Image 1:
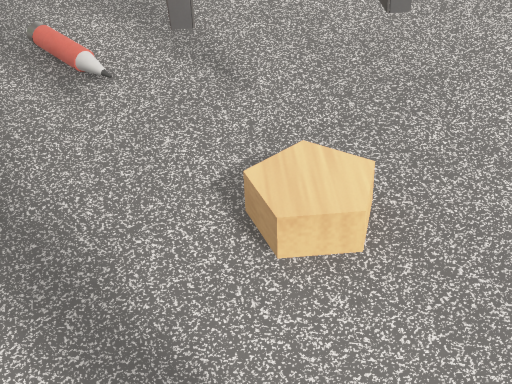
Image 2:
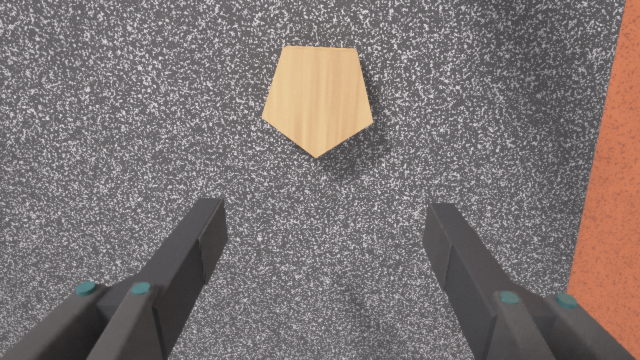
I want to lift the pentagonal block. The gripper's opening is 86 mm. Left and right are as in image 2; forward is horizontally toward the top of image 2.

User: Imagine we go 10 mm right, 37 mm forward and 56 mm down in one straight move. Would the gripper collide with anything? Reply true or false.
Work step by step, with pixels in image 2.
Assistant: Path of the gripper's tip: (325, 221) to (344, 107)
Height above the table: 91 mm to 35 mm
Nothing is in the way.
Answer: false
